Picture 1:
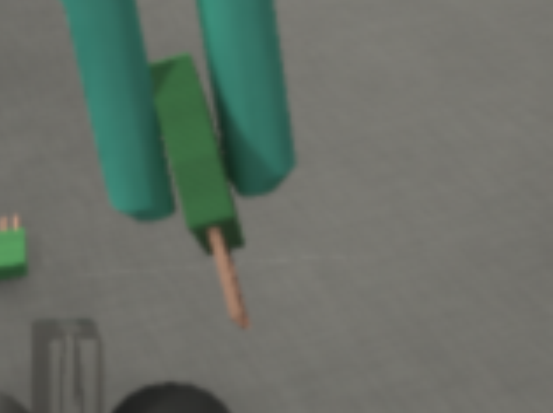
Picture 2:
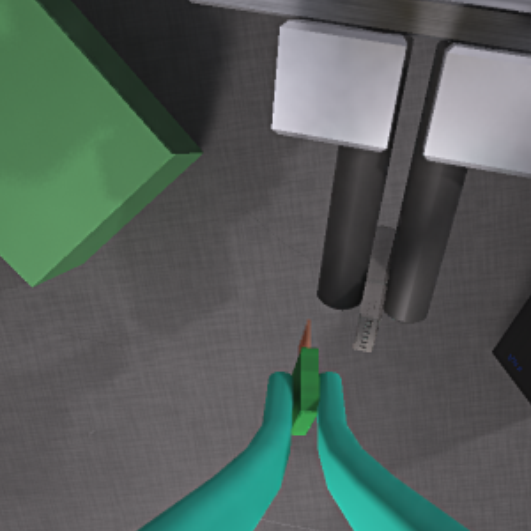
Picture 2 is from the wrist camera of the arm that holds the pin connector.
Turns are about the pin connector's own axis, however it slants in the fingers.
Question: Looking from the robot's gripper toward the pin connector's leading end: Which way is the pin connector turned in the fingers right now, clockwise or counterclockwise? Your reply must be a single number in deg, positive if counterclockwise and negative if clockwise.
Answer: -9

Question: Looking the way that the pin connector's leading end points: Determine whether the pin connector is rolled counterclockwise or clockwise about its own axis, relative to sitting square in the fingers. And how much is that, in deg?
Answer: clockwise, 9°
